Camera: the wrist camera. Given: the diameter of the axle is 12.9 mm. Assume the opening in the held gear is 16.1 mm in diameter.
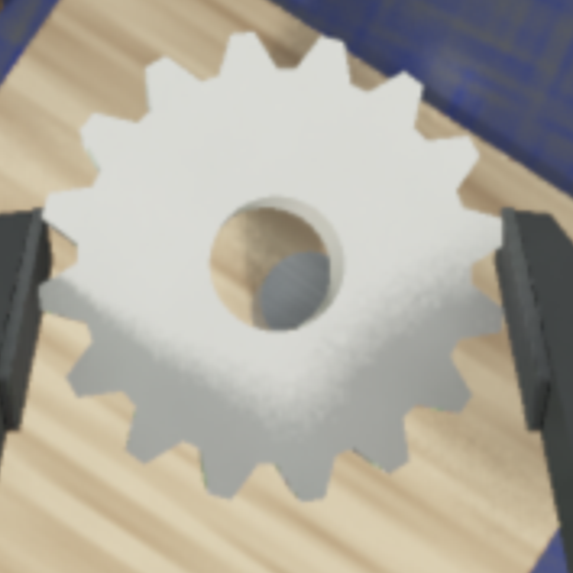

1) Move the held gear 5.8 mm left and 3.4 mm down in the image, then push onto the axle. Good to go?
No. That move goes the wrong way. Tilt the held gear's rear end 3.2° left, pivoting on its leading end. Shift the held gear 5.8 mm right and 3.4 mm down in the image. Then push it straight on.
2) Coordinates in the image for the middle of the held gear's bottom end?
(267, 270)
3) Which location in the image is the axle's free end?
(309, 300)
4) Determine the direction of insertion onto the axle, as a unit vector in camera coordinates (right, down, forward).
[-0.05, 0.09, 0.99]
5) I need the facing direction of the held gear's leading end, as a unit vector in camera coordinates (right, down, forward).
[-0.10, 0.10, 0.99]
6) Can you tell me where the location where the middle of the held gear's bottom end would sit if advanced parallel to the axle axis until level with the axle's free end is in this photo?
(265, 274)
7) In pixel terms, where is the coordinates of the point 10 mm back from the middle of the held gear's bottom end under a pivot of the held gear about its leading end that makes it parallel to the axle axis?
(271, 265)
